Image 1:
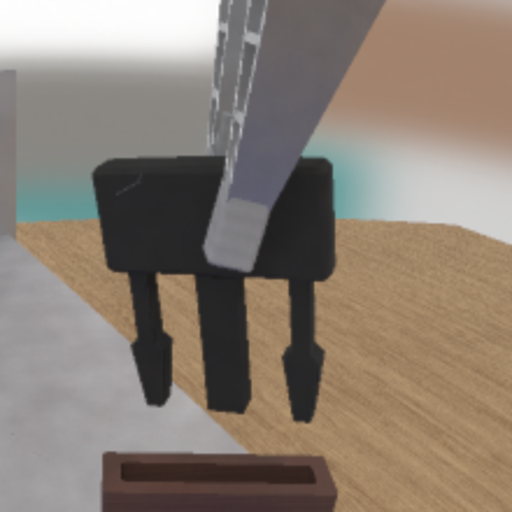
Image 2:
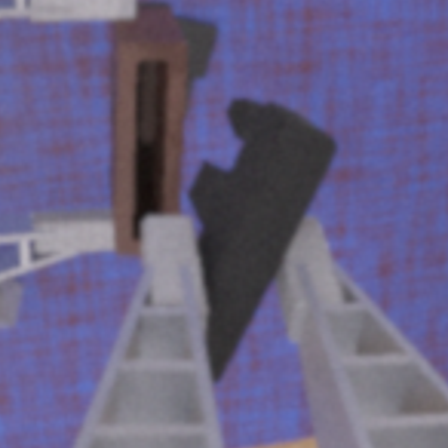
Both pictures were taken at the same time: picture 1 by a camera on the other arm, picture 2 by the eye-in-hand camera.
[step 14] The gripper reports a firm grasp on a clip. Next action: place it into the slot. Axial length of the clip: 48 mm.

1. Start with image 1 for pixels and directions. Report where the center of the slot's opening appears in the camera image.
(219, 473)
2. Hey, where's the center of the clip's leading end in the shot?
(229, 406)
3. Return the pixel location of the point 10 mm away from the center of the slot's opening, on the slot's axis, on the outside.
(225, 428)
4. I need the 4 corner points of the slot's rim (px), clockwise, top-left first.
(120, 462), (311, 465), (318, 484), (121, 481)
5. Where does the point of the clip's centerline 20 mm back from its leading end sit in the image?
(222, 312)
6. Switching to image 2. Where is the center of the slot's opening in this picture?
(150, 153)
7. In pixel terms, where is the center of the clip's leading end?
(208, 182)
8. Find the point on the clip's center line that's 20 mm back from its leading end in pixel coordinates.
(224, 209)
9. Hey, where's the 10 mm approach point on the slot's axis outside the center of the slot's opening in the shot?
(153, 173)
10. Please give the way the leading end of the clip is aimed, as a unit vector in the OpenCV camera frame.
[-0.02, -0.19, 0.98]
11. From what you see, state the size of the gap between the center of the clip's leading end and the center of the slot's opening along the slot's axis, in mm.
8.4
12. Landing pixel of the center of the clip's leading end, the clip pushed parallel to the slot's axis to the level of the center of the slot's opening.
(203, 165)
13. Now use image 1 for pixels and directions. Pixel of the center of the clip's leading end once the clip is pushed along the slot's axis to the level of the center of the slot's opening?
(225, 442)
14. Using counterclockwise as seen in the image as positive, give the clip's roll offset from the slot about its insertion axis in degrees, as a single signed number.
-24.0
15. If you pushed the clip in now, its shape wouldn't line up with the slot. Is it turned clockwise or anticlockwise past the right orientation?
It's turned clockwise past it.
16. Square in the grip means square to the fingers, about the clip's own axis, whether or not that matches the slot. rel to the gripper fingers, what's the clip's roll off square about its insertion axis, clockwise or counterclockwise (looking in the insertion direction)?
clockwise
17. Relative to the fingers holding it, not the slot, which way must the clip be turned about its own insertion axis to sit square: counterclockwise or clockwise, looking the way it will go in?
Counterclockwise
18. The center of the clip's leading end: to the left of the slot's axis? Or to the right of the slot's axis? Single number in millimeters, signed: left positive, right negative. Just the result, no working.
-0.3
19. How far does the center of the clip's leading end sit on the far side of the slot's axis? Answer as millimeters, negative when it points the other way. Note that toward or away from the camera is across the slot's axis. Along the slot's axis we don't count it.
10.7
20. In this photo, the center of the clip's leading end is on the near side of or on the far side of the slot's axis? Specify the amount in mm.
10.7 mm to the far side
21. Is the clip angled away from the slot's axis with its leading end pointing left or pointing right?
Right
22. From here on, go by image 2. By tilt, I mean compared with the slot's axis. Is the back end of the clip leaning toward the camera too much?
Yes
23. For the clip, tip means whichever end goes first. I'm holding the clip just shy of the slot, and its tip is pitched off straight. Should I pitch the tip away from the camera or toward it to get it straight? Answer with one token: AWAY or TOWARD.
TOWARD
